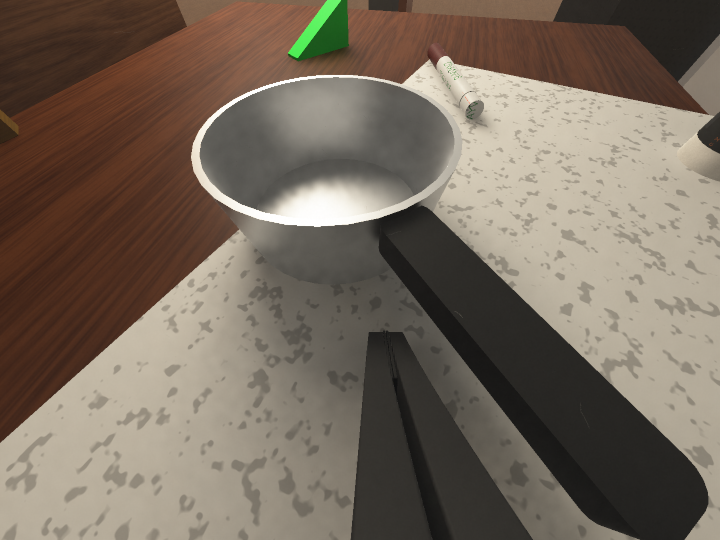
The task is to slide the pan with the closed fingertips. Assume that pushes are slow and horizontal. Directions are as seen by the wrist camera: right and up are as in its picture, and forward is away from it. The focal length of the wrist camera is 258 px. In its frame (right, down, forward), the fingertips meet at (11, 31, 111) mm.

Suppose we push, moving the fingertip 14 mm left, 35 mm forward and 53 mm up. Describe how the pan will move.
It slides along with almost no turn.

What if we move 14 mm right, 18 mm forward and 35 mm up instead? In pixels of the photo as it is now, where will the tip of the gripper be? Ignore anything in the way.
(409, 261)

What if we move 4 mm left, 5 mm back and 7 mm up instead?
(377, 328)

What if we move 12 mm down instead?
(384, 368)

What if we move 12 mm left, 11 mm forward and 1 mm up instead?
(357, 333)
